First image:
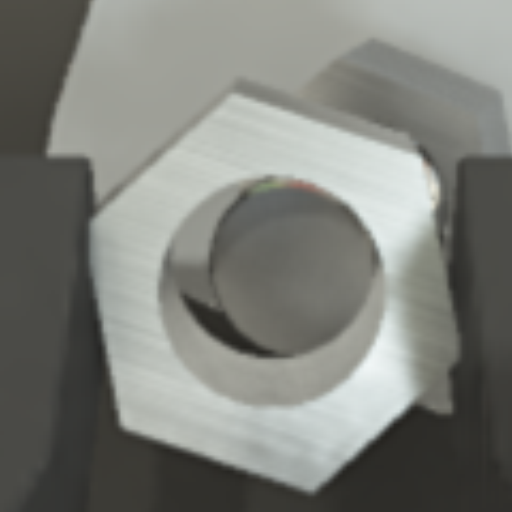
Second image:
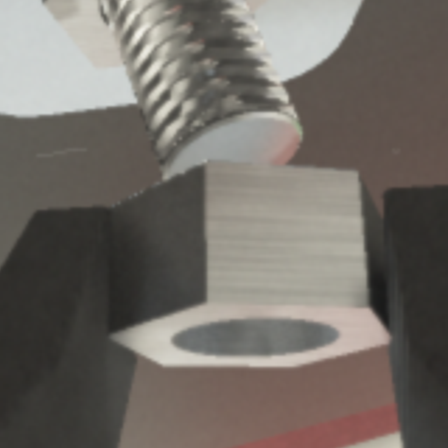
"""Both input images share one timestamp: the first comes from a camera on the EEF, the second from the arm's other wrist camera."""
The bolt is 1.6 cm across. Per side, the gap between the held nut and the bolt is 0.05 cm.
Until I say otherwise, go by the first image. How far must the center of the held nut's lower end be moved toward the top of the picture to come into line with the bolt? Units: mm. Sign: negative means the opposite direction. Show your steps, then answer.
Leading end at [274, 254], bolt at [291, 271]
Gap along the axis ≈ 5.1 mm
Pushed straight on, it lands at [293, 238]
Its miss has a component of 33.0 px toward the top of the picture
Scale that way ≈ 11.69 px/mm
Offset = 33.0 / 11.69 = 2.8 mm
Answer: -2.8
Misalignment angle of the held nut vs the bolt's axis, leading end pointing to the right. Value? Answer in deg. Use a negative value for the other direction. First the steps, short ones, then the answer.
Leading end at [274, 254]
10 mm back along its center line: [273, 280]
If it were straight, that would be at [233, 289]
The difference has a component of 37.7 px to the right
At about 12.44 px/mm, that's 37.7 / 12.44 = 3.0 mm
Its back end leans asin(3.0 / 10) = 17° that way, so its leading end points to the left
Answer: -17
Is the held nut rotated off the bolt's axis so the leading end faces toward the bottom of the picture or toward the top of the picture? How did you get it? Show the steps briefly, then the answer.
Leading end at [274, 254]
10 mm back along its center line: [273, 280]
If it were straight, that would be at [233, 289]
The difference has a component of 10.5 px toward the top of the picture
At about 13.06 px/mm, that's 10.5 / 13.06 = 0.8 mm
Its back end leans asin(0.8 / 10) = 5° that way, so its leading end points toward the bottom of the picture
Answer: down
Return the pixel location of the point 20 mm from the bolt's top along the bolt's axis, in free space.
[209, 347]
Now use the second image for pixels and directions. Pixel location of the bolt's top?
[234, 159]
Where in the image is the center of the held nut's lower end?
[251, 211]
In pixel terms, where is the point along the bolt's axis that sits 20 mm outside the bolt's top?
[301, 330]
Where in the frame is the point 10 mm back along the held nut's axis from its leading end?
[254, 304]
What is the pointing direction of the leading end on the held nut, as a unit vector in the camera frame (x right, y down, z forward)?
[-0.04, -0.92, 0.39]
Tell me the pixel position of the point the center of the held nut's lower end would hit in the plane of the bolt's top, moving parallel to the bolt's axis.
[236, 171]
